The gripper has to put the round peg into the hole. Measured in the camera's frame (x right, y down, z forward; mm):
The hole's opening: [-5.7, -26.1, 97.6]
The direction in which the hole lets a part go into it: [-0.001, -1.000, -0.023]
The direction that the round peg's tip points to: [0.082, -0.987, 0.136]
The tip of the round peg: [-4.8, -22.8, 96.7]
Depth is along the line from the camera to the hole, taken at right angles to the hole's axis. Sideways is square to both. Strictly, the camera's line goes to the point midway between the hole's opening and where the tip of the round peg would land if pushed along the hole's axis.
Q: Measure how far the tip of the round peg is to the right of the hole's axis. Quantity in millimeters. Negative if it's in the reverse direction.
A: 0.8
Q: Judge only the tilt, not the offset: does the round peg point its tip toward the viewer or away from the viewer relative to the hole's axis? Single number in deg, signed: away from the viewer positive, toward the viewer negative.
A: 9
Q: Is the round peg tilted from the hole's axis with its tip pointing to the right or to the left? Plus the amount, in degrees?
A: right, 5°
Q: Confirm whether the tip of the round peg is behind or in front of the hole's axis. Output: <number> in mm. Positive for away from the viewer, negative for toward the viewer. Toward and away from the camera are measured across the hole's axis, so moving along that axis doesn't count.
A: -1.0
